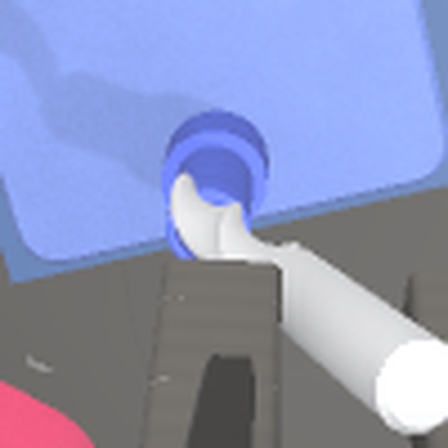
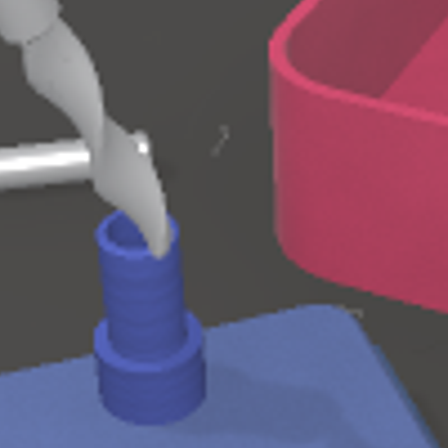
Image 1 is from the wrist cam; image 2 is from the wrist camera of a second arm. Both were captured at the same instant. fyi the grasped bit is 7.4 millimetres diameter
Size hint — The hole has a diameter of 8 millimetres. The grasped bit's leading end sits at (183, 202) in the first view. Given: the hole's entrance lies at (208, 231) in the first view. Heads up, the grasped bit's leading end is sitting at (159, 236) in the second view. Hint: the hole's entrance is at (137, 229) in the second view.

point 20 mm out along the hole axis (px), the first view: (199, 301)
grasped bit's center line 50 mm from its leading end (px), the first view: (342, 325)
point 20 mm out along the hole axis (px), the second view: (125, 95)
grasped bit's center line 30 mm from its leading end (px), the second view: (56, 65)
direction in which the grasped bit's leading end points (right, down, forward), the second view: [0.29, 0.74, 0.60]
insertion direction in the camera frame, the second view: [-0.02, 0.88, 0.47]
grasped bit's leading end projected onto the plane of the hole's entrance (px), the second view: (160, 249)
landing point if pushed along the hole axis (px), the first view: (185, 196)
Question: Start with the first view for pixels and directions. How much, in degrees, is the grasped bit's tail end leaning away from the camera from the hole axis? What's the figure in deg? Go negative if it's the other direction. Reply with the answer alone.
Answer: -11
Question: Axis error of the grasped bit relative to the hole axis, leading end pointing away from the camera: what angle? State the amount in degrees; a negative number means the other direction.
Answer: +11
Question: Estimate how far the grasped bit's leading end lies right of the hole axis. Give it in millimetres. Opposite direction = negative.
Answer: -3.4
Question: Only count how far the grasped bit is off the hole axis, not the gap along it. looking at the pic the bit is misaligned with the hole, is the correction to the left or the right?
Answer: to the right
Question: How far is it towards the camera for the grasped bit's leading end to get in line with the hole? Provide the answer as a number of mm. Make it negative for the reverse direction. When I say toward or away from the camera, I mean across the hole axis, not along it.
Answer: -4.1
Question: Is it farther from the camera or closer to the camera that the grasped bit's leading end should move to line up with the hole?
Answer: farther
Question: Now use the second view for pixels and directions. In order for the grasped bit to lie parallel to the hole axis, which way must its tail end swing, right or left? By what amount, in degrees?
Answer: right, 20 deg
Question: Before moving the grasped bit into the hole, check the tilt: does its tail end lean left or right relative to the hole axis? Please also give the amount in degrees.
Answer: left, 20 deg
